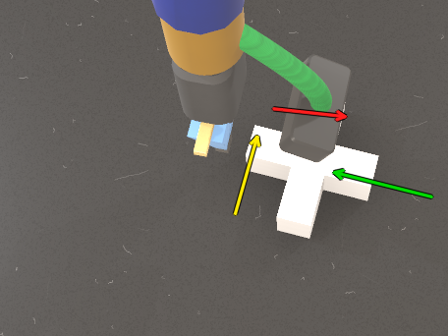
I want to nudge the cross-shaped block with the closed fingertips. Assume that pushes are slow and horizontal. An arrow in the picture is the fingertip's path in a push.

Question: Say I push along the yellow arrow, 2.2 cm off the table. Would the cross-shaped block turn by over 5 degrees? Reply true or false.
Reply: true

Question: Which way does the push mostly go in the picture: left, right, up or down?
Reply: up

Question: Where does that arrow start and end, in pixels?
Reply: From (235, 213) to (257, 136)
